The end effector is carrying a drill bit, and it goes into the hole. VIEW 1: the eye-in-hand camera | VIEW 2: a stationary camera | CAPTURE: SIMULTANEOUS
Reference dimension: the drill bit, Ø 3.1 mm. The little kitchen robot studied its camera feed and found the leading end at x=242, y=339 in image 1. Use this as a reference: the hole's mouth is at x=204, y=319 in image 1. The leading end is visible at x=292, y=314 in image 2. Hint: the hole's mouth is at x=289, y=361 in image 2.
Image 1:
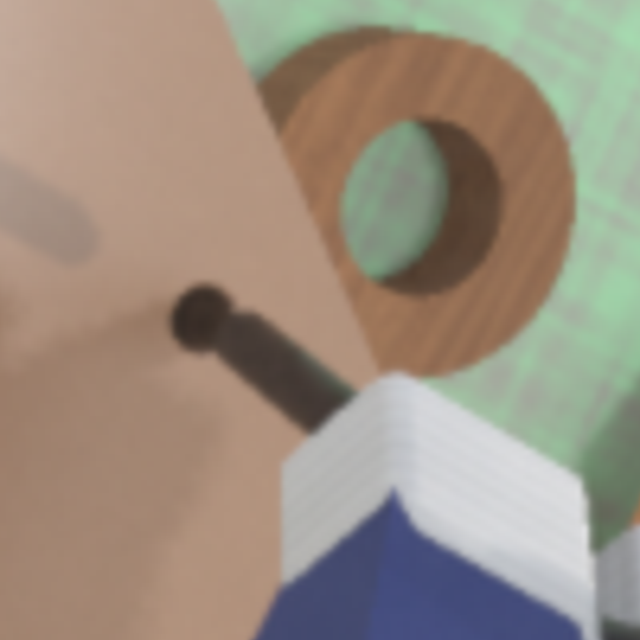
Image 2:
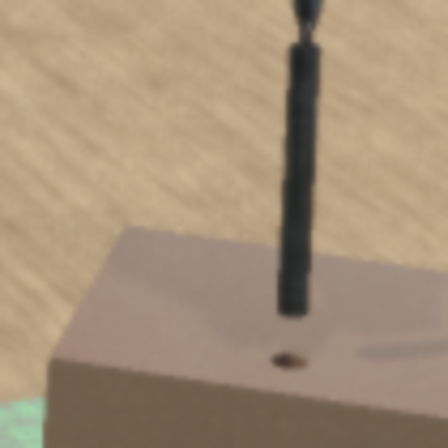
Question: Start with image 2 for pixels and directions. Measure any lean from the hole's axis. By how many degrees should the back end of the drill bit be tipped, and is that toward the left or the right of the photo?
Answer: 2.9°, toward the right.
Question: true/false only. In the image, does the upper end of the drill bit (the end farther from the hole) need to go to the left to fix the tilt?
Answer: false
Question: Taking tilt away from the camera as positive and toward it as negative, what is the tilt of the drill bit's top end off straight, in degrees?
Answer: +6.8°
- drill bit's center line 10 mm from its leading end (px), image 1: x=311, y=396
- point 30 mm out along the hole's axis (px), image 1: x=477, y=428
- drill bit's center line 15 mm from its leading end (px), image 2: x=299, y=164
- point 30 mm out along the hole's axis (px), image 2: x=319, y=71
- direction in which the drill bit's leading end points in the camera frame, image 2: [-0.05, 0.98, 0.18]
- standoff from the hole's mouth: 4.9 mm
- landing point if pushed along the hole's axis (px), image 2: x=287, y=360
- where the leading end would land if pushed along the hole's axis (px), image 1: x=204, y=324
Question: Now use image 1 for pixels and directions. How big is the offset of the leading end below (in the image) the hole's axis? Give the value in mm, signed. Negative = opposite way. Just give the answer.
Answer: 0.2
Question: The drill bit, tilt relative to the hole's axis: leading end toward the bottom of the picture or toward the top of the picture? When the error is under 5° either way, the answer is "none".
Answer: up
